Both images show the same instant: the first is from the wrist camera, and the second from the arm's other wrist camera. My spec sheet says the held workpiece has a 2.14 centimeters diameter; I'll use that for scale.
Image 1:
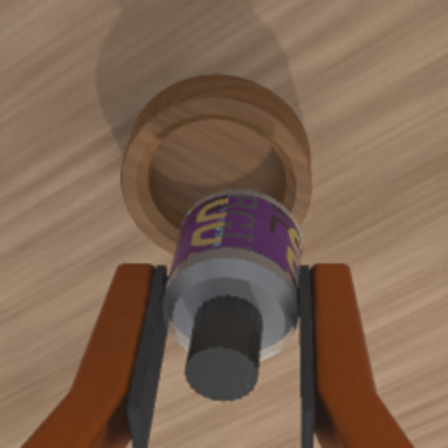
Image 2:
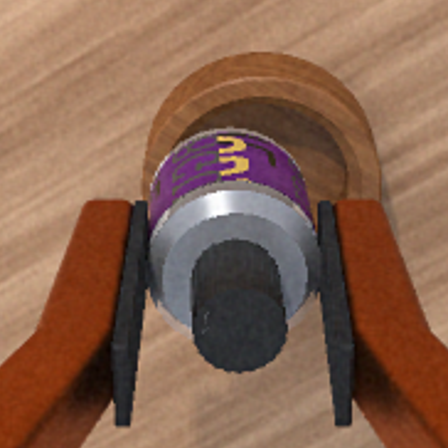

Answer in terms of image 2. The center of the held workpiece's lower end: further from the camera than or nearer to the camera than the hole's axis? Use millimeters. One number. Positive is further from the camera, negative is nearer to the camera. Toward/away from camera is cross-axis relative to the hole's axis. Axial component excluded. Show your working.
Image 2: leading end at (227, 195), hole at (261, 190)
Image 1: leading end at (241, 235), hole at (216, 188)
Let g be the gap along the axis, d the offset away from image 2's camera, and s the offset to the right in image 2
s ≈ -4.8 mm
In image 2 it looks 0.4 mm out along the axis: 0.43 g + 0.9 d + 0.03 s = 0.4
In image 1 it looks 7.6 mm out along the axis: 0.5 g - 0.85 d + 0.16 s = 7.6
Solving: g = 9.8 mm, d = -4.1 mm
Answer: -4.1
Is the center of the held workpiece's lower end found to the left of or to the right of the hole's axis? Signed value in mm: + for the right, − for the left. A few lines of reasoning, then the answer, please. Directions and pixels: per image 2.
Leading end at (227, 195), hole at (261, 190)
Gap along the axis ≈ 9.8 mm
Pushed straight in, it lands at (227, 165)
Its miss has a component of 33.5 px to the left
Scale that way ≈ 6.94 px/mm
Offset = 33.5 / 6.94 = 4.8 mm
Answer: -4.8
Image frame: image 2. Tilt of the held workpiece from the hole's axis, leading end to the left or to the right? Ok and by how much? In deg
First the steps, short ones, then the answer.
Leading end at (227, 195)
30 mm back along its center line: (237, 304)
If it were straight, that would be at (226, 309)
The difference has a component of 11.1 px to the right
At about 8.68 px/mm, that's 11.1 / 8.68 = 1.3 mm
Its rear end leans asin(1.3 / 30) = 2° that way, so its leading end points to the left
Answer: 2° left
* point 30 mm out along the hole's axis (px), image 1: (204, 284)
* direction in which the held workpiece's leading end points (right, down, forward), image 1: [0.04, -0.61, 0.79]
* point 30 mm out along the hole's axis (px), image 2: (266, 296)
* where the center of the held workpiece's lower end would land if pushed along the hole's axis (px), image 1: (244, 207)
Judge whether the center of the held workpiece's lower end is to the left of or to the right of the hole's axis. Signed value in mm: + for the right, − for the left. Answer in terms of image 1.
5.4
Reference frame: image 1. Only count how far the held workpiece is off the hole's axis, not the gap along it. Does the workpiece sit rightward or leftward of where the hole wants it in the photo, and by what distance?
Rightward, 5.4 mm
